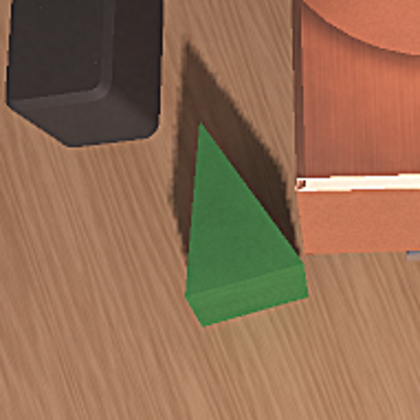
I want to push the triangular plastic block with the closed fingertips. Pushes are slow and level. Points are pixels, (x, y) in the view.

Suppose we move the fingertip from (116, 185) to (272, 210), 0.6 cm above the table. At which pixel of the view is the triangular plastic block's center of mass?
(236, 245)

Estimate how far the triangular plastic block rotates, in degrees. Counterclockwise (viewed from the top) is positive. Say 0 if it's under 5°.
-55
